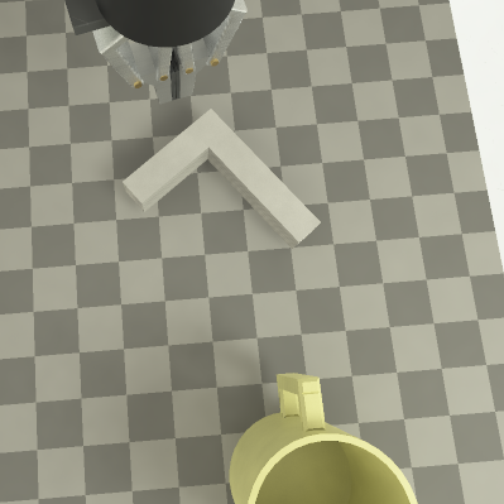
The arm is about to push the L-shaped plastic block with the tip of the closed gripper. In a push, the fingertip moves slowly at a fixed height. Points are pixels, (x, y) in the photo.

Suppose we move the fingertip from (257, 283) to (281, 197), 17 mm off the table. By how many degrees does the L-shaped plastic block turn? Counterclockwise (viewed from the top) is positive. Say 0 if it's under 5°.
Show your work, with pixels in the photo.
In the photo, it goes mostly up.
The center of mass is at (221, 175).
The push's line passes right of the center of mass.
Pushing up, right of the center of mass, turns it counterclockwise.
Answer: 23
